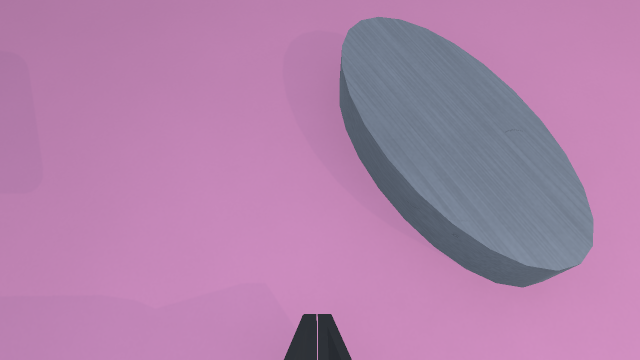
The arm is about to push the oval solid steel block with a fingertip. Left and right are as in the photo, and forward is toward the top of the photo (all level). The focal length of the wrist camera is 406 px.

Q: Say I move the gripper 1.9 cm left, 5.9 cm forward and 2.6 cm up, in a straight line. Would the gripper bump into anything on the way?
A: No.
